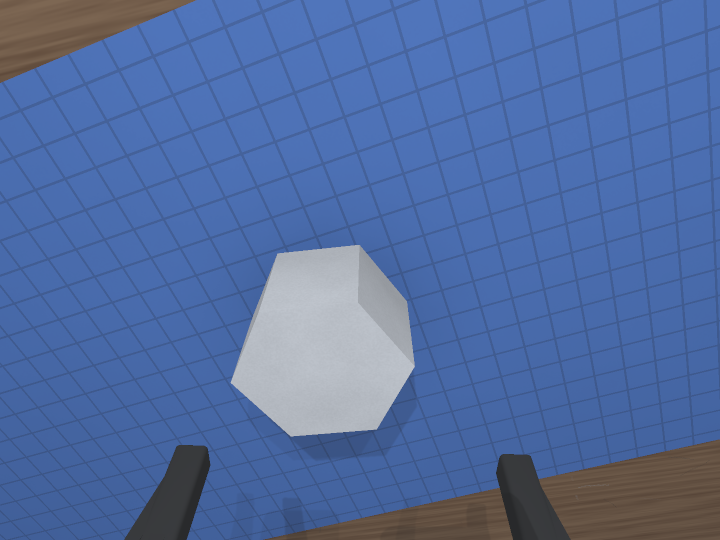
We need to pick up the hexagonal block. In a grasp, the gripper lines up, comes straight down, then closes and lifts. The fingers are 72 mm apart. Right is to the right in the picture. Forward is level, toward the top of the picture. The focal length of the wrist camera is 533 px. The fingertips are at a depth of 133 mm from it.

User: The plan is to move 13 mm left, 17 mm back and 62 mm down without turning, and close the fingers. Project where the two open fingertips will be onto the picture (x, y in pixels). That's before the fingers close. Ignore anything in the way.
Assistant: (225, 353) and (420, 359)

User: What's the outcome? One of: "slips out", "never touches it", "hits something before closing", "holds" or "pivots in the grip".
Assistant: holds

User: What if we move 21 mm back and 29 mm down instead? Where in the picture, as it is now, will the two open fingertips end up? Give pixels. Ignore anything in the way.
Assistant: (242, 431) and (469, 437)

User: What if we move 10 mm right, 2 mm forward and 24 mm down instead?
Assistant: (265, 383) and (515, 390)

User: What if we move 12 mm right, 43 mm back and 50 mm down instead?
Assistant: (293, 430) and (487, 435)

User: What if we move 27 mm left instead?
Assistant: (104, 453) and (390, 461)
